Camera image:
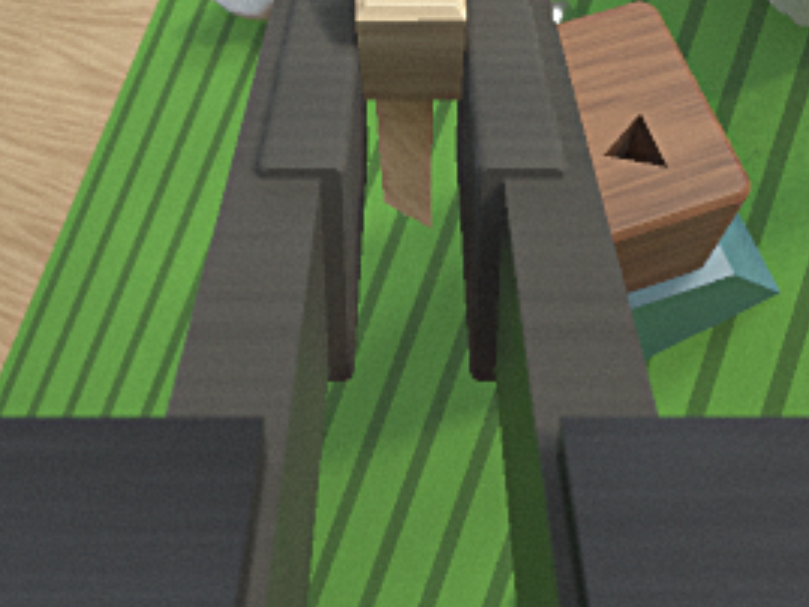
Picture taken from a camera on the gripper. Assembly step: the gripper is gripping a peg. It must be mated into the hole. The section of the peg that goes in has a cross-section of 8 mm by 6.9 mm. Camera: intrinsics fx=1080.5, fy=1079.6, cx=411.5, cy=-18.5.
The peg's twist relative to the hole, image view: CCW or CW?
CW
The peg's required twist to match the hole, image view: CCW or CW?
CCW
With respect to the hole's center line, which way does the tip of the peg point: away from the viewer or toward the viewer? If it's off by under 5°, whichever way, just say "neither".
neither
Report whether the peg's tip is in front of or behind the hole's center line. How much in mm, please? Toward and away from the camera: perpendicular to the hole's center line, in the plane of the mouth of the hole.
in front, 17.7 mm
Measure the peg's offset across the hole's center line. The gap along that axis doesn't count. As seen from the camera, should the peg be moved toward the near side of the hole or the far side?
far
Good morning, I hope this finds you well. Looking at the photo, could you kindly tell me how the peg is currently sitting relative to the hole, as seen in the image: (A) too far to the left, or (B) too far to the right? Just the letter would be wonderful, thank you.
A
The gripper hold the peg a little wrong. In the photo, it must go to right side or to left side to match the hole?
Right side
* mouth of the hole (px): (637, 145)
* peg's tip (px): (415, 202)
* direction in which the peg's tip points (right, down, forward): [0.01, 0.55, 0.83]
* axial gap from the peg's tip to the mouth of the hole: 1.2 mm
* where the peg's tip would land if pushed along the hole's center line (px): (415, 205)
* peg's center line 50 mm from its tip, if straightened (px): (415, 17)
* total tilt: 1°
